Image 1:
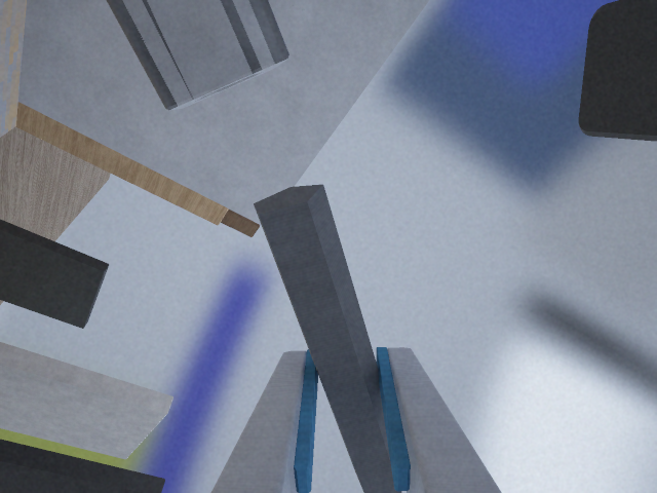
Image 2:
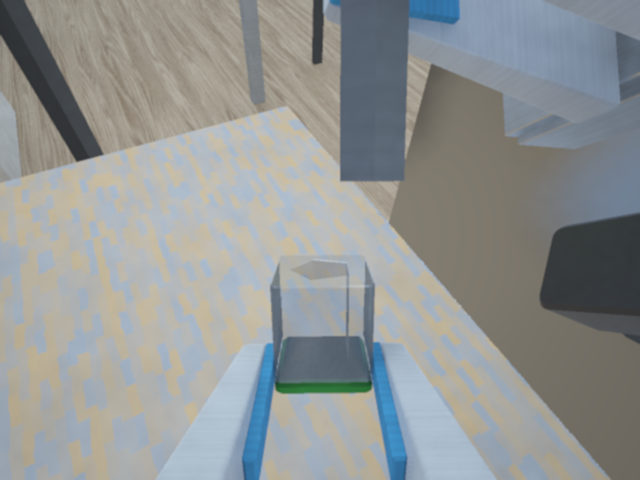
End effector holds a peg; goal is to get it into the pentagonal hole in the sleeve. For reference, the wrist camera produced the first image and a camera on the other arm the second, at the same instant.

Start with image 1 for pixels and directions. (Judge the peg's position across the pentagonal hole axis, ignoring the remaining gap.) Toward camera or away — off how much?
10.6 mm toward the camera.

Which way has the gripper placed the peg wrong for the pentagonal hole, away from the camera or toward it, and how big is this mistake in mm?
Toward the camera, 10.6 mm.

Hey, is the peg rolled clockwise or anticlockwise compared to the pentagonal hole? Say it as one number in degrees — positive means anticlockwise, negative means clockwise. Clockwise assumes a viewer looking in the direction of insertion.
15

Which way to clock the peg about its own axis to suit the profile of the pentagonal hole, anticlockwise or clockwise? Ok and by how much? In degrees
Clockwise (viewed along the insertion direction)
15° clockwise

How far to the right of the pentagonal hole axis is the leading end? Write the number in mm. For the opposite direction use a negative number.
0.9

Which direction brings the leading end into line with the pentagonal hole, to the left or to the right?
Left

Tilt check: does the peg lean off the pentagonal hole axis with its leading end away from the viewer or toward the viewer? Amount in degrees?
0°
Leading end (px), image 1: (286, 197)
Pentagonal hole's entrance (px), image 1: (229, 86)
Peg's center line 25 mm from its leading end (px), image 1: (326, 314)
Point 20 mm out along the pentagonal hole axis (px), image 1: (276, 187)
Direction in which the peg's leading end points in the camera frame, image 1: [-0.27, -0.88, -0.39]
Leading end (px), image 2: (371, 181)
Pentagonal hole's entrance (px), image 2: (322, 268)
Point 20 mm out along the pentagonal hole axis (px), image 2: (321, 180)
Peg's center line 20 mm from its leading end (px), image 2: (372, 81)
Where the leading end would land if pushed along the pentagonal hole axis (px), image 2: (369, 268)
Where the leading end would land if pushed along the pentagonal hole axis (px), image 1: (233, 82)
